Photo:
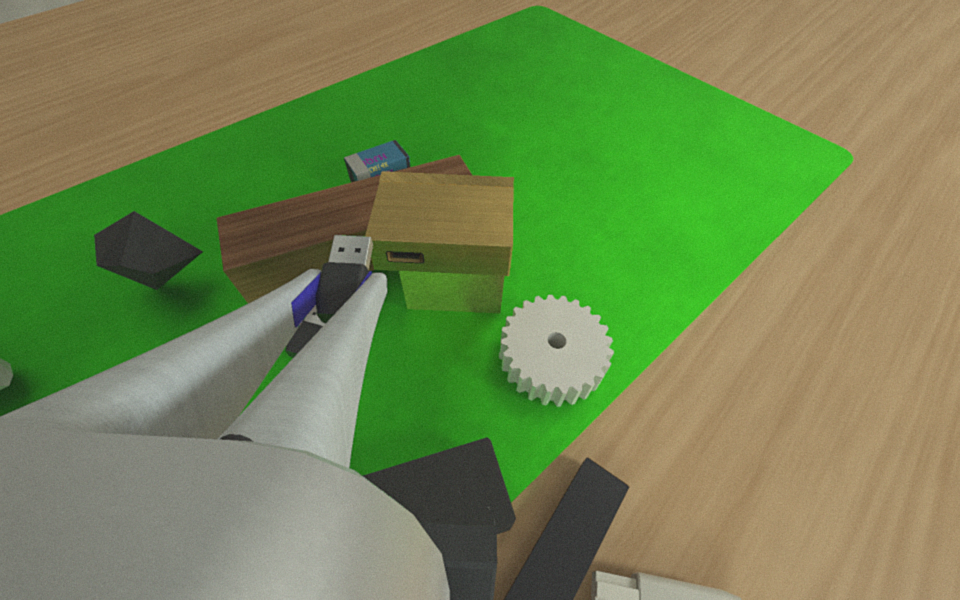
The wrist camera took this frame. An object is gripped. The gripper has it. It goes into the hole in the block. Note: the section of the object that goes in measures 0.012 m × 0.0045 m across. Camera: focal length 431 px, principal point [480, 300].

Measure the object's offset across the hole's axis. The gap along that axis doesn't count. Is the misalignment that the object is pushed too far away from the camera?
No
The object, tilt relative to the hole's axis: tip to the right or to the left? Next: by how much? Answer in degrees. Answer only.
left, 3°
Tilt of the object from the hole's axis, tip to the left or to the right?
left
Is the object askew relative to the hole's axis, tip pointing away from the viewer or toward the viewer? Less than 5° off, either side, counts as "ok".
toward
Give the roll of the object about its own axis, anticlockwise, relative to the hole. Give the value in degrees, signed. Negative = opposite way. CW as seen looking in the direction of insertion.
-1
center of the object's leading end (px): [354, 239]
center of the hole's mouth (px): [405, 257]
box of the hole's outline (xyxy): [386, 251, 423, 262]
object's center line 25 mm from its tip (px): [340, 306]
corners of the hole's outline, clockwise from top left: [386, 251], [422, 253], [423, 262], [388, 261]
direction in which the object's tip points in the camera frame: [0.04, -0.89, 0.46]
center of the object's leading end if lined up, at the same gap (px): [404, 261]
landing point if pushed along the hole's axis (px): [355, 235]
